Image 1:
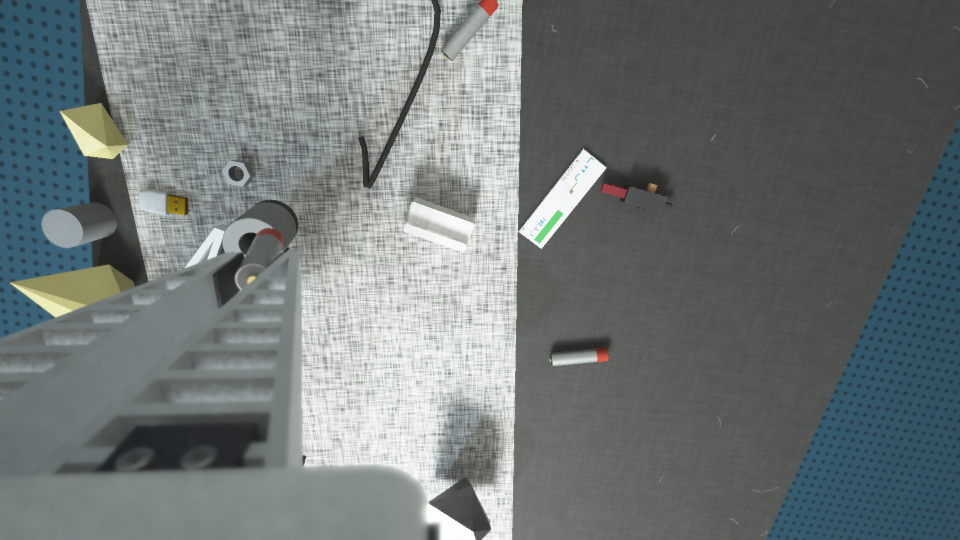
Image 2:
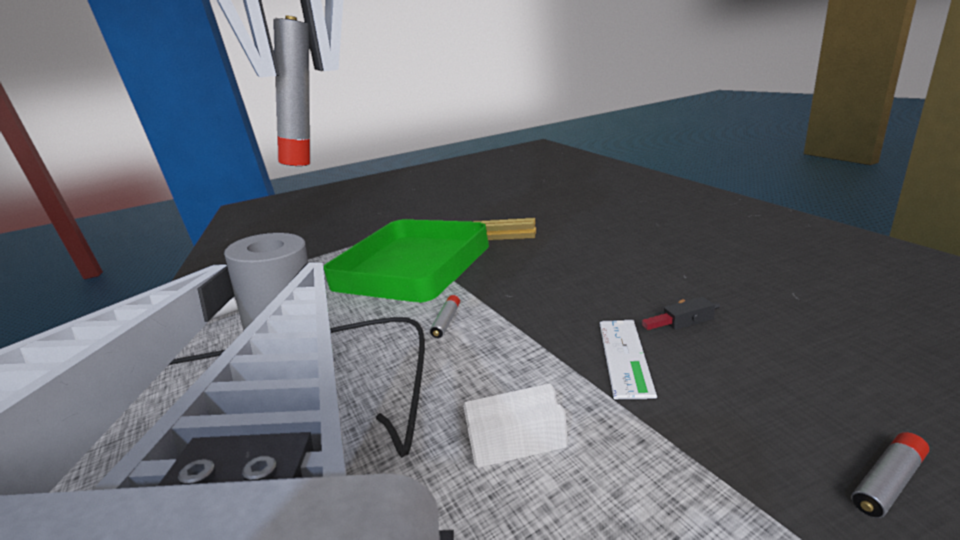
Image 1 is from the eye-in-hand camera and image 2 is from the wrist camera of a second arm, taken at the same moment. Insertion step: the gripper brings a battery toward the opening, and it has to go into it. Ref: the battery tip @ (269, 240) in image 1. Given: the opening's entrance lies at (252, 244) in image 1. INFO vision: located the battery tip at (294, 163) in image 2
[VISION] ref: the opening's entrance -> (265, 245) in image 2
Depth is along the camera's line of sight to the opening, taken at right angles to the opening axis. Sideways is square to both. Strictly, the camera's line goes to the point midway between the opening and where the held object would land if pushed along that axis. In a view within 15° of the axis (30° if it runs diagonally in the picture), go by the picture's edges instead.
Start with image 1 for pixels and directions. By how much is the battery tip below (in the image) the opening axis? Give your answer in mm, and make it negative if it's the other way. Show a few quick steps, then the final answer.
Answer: Tip at (269, 240), opening at (252, 244)
Gap along the axis ≈ 24.5 mm
Pushed straight in, it lands at (283, 224)
Its miss has a component of 19.0 px up in the image
Scale that way ≈ 2.18 px/mm
Offset = 19.0 / 2.18 = 8.7 mm
So: -8.7

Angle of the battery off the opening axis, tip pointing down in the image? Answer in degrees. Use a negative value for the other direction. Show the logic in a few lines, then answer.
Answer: Tip at (269, 240)
30 mm back along its center line: (259, 265)
If it were straight, that would be at (246, 266)
The difference has a component of 0.3 px up in the image
At about 2.8 px/mm, that's 0.3 / 2.8 = 0.1 mm
Its tail end leans asin(0.1 / 30) = 0° that way
So: 0

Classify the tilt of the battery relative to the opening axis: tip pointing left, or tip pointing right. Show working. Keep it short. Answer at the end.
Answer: Tip at (269, 240)
30 mm back along its center line: (259, 265)
If it were straight, that would be at (246, 266)
The difference has a component of 12.3 px right
At about 3.12 px/mm, that's 12.3 / 3.12 = 3.9 mm
Its tail end leans asin(3.9 / 30) = 7° that way, so its tip points left
So: Left
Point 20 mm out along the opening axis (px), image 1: (238, 259)
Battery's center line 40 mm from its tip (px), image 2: (291, 34)
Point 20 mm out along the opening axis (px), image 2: (253, 187)
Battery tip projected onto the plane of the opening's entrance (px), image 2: (305, 230)

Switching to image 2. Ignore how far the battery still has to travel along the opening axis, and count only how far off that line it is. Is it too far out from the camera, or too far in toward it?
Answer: Too far out from the camera, 10.2 mm.

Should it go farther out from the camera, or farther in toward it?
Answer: Farther in toward the camera, 10.2 mm.
